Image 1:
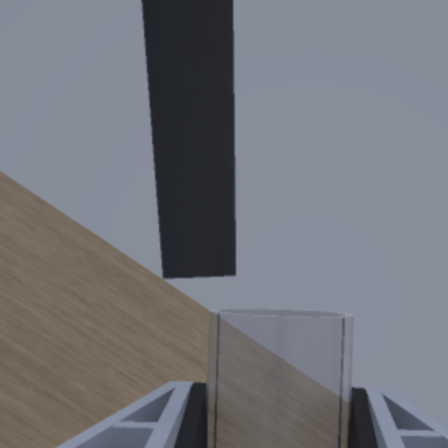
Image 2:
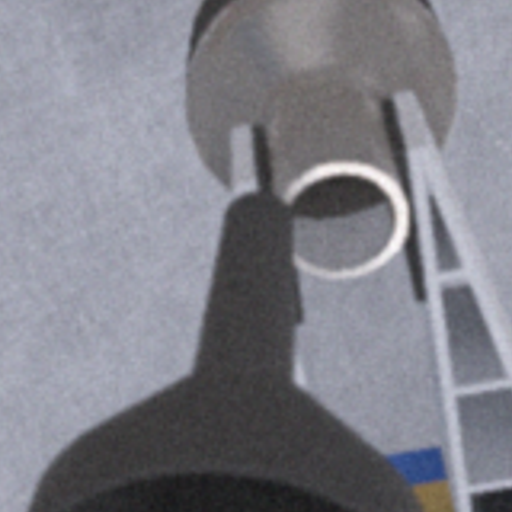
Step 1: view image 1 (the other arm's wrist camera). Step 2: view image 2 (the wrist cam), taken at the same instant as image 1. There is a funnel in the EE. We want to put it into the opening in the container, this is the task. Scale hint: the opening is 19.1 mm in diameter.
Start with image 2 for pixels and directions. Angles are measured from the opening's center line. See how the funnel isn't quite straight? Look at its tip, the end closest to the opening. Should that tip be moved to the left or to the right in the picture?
Left
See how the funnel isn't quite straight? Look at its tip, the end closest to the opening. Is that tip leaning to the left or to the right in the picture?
Right
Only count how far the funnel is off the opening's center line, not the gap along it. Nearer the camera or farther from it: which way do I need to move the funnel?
Farther from it.
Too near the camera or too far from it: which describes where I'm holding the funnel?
Too near the camera.
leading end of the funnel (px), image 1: (199, 277)
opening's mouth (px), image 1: (281, 312)
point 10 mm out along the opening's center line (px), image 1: (283, 245)
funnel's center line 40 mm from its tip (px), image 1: (188, 16)
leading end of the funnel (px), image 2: (258, 221)
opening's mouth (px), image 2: (341, 223)
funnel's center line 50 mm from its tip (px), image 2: (239, 422)
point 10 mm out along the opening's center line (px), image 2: (346, 254)
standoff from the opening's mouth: 4.7 mm
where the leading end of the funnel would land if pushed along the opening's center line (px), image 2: (257, 206)
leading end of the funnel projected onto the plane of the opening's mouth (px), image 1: (198, 307)
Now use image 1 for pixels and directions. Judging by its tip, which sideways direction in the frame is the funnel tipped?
Right
